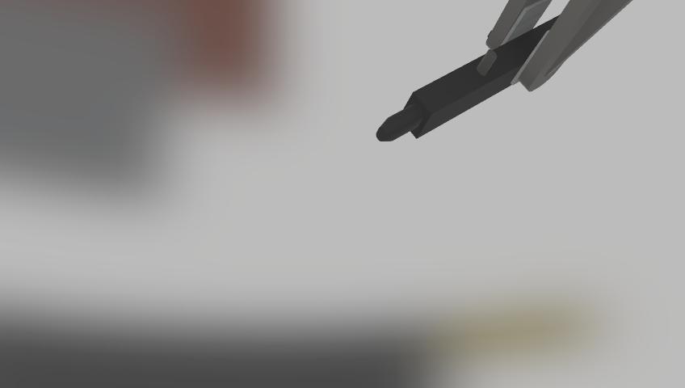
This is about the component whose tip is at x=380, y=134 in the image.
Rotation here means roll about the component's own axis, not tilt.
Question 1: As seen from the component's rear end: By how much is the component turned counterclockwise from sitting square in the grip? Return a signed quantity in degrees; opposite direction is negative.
0
